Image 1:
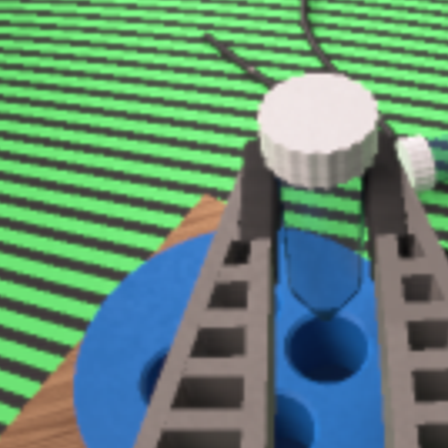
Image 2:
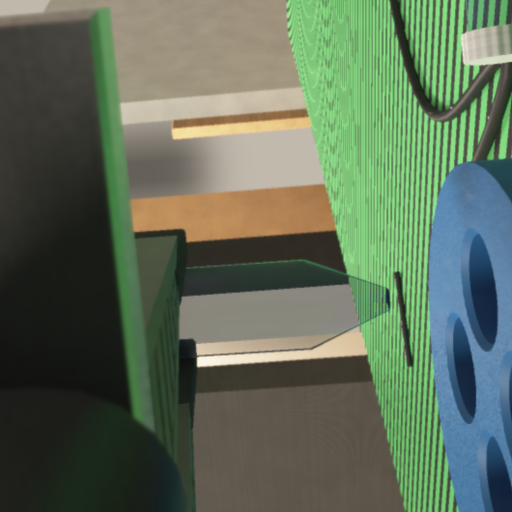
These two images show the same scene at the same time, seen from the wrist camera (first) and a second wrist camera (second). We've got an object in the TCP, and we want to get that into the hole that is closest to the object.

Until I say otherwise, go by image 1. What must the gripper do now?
It's lined up and straight, so guide it straight in.
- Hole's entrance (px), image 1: [328, 345]
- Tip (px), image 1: [326, 314]
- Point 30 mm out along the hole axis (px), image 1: [324, 278]
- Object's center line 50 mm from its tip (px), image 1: [320, 170]
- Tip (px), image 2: [388, 298]
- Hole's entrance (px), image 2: [478, 289]
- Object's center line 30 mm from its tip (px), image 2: [229, 309]
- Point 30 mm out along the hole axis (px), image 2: [318, 300]
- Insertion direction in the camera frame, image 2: [1.00, -0.08, -0.05]
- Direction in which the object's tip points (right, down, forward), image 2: [1.00, -0.07, -0.05]
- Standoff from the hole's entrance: 17.1 mm
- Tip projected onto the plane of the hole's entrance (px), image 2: [480, 292]
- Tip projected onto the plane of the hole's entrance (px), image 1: [327, 349]
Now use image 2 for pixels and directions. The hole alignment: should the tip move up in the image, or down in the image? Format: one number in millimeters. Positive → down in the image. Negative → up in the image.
-0.6
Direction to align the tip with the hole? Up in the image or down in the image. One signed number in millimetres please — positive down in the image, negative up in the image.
-0.6
